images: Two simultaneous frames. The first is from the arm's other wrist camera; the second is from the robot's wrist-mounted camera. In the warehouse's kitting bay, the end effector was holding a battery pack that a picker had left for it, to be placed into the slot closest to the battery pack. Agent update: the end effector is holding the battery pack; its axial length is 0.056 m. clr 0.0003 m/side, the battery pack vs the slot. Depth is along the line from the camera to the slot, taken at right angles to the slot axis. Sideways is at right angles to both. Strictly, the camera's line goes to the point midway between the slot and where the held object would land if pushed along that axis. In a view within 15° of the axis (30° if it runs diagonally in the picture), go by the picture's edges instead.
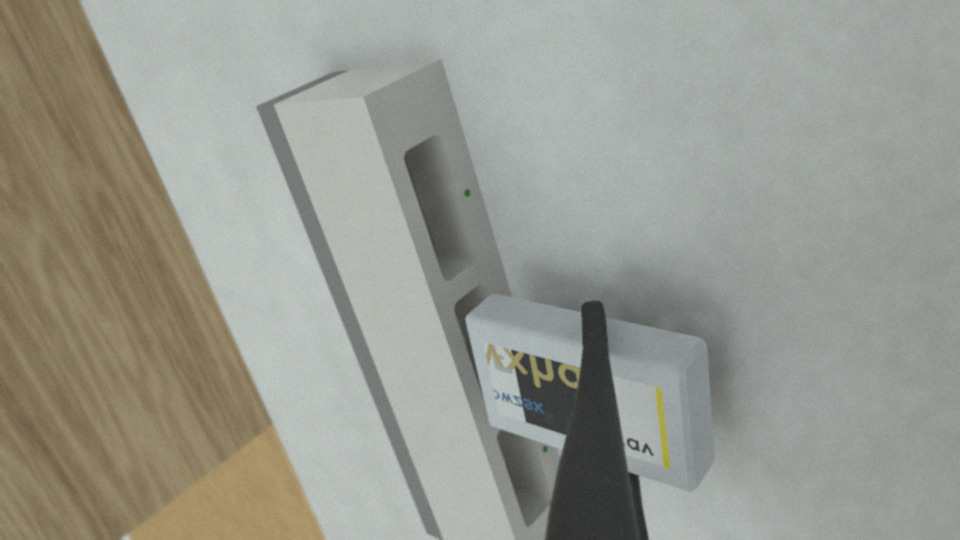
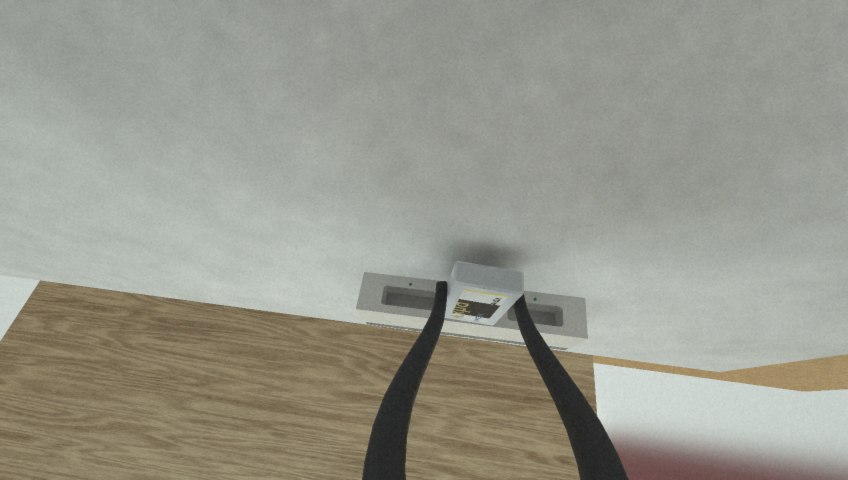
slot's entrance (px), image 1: [487, 349]
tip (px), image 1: [489, 360]
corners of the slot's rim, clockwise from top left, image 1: [452, 305], [484, 279], [518, 388], [489, 416]
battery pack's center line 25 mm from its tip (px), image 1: [574, 383]
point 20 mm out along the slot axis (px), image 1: [546, 361]
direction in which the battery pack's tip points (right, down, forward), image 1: [-0.79, -0.15, 0.60]
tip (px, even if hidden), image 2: [467, 312]
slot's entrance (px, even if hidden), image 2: [470, 305]
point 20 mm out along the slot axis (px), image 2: [473, 296]
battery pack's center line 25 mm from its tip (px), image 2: [475, 298]
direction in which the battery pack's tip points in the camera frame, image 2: [-0.08, 0.48, 0.87]
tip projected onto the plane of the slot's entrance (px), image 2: [466, 315]
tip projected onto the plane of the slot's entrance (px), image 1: [468, 355]
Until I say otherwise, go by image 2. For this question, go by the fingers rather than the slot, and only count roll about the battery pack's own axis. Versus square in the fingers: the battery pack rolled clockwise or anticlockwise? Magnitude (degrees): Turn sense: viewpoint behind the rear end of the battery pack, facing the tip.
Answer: 2 deg clockwise
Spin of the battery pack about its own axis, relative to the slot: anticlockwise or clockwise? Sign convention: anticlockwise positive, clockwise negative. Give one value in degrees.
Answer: 0
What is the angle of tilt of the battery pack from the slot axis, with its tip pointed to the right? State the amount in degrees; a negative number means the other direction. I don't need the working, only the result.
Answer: -5
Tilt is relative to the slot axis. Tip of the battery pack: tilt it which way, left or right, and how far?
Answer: 5° to the right
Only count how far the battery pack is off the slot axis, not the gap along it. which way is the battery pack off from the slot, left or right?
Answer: left
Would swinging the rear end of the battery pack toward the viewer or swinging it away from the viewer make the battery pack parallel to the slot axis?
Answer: toward
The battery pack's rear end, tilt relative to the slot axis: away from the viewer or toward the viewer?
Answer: away
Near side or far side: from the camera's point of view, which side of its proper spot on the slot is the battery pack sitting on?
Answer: Near side
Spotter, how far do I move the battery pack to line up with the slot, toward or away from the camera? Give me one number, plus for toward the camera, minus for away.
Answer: -7.0 mm
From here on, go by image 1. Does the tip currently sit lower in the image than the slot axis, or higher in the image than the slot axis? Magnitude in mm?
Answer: 2.6 mm lower
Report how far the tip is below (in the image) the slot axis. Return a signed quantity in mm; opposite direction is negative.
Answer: 2.6
